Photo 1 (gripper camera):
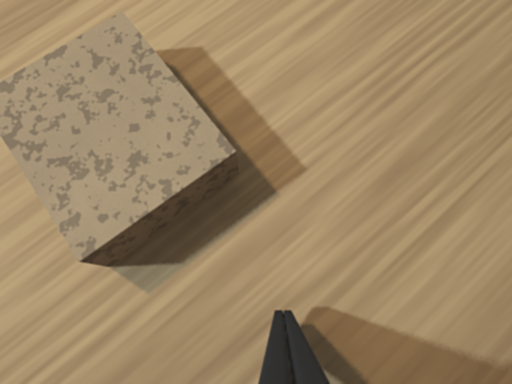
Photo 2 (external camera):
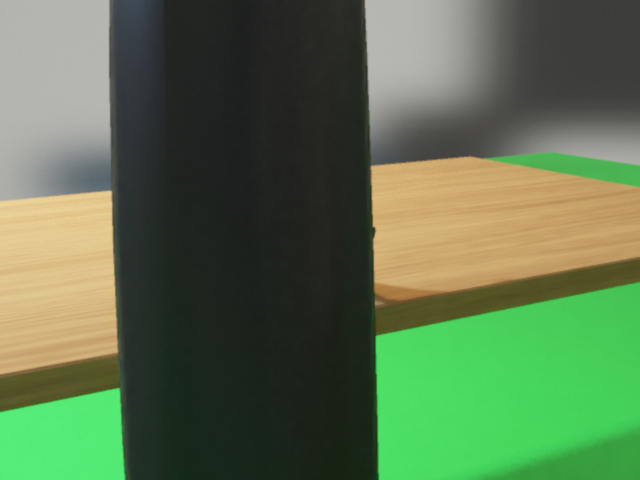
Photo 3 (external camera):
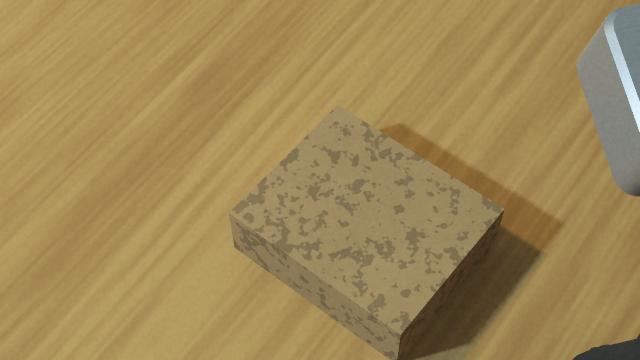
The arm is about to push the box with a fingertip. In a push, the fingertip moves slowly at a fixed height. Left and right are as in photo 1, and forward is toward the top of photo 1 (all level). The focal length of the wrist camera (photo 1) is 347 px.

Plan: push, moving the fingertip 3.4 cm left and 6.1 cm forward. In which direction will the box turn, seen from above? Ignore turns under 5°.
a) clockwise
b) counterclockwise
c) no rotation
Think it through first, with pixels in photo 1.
The push goes from (282, 328) to (194, 165).
In photo 1, it goes mostly up.
The center of mass is at (115, 137). Projected to the push's height, it's at (119, 141).
The push's line passes right of the center of mass.
Pushing up, right of the center of mass, turns it counterclockwise.
Answer: b

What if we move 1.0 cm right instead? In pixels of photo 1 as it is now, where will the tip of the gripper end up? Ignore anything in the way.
(312, 328)

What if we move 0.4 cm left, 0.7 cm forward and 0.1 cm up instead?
(270, 308)

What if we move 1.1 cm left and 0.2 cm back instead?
(252, 335)
